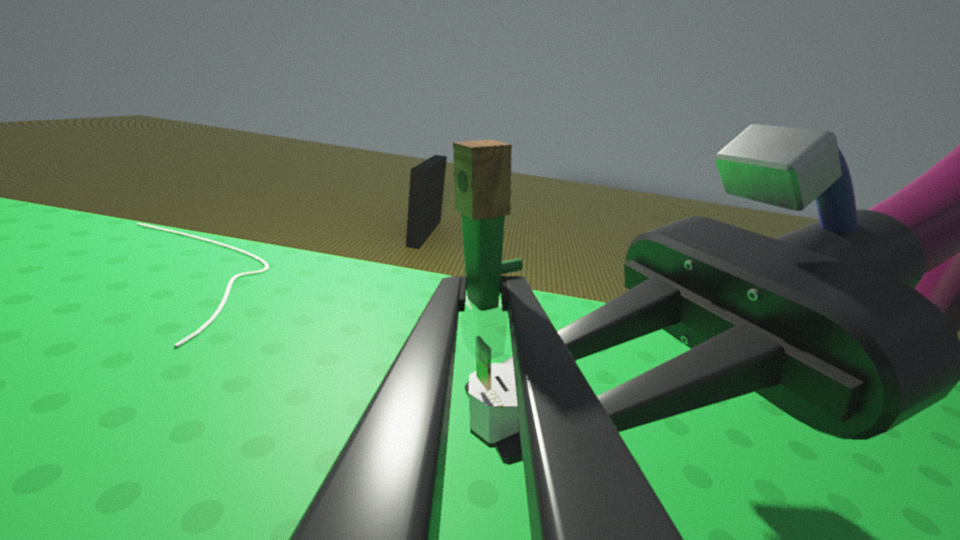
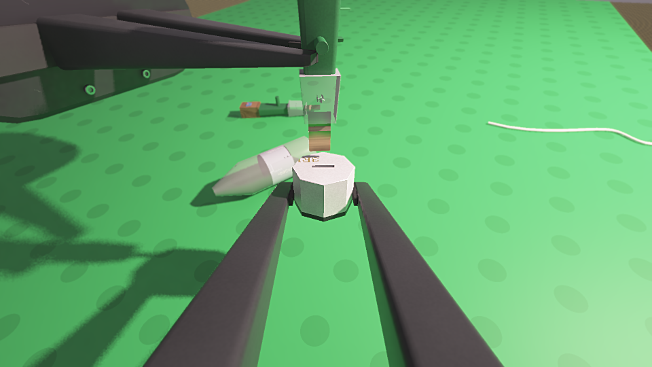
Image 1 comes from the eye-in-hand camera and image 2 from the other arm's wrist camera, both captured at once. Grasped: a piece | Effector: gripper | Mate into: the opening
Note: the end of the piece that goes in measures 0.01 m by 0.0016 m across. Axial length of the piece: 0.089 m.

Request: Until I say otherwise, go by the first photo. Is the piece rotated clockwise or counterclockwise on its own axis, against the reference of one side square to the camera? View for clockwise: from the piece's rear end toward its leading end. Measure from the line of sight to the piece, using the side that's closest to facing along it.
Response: counterclockwise

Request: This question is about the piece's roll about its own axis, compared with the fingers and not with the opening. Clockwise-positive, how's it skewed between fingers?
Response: -26°

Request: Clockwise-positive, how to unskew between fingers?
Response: +26°

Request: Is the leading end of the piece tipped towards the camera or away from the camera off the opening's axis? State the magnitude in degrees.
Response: 0°

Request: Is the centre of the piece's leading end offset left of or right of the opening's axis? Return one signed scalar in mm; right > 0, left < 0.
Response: -7.1

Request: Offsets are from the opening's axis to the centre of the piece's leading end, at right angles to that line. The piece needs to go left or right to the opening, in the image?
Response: Right

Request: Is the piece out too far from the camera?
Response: No

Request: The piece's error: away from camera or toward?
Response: Toward the camera.

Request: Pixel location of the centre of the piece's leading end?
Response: (483, 383)

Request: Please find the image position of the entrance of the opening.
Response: (501, 383)

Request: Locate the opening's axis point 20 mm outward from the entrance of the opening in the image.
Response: (502, 340)

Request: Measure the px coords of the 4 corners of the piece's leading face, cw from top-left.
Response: (476, 377), (479, 375), (490, 390), (487, 391)

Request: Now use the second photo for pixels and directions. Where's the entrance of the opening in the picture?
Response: (323, 166)

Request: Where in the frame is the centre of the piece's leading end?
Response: (319, 150)

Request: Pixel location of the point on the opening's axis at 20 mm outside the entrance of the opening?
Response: (323, 125)

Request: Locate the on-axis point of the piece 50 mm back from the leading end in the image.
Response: (319, 31)

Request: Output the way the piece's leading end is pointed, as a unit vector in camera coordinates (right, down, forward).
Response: [0.00, 0.82, 0.57]

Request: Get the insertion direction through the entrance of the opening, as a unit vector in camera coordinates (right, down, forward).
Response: [0.00, 0.82, 0.57]

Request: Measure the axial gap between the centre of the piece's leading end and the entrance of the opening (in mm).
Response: 3.8 mm

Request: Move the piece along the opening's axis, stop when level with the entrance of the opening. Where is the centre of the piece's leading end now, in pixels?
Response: (319, 157)

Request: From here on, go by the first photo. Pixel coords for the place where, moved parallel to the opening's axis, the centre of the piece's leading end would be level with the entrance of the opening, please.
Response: (483, 391)

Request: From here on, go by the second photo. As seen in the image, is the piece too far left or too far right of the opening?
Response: Too far left

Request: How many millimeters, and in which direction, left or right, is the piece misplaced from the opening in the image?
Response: 1.6 mm, left
